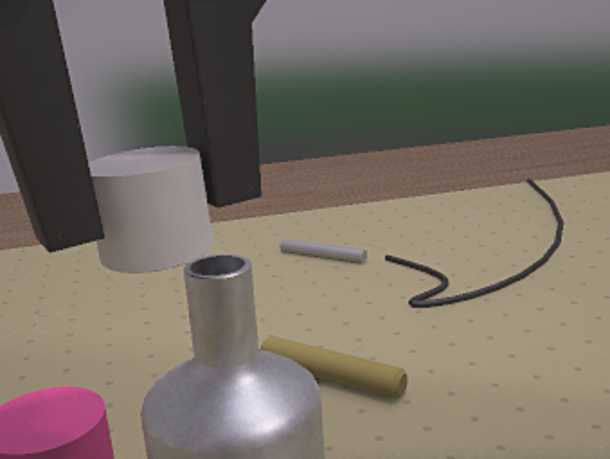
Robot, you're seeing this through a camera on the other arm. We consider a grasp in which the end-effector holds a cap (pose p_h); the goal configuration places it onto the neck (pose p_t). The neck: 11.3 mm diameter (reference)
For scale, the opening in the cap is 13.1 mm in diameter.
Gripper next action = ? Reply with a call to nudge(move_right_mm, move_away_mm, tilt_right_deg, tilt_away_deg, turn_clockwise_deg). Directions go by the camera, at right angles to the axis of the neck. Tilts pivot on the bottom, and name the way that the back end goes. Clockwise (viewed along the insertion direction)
nudge(9.3, 2.4, 3, 1, 0)
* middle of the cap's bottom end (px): (157, 251)
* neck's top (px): (217, 265)
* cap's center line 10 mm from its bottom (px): (146, 191)
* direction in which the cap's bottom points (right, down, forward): [0.10, 0.92, 0.37]
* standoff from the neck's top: 4 mm
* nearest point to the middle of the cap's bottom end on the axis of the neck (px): (214, 240)
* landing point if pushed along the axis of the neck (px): (161, 276)
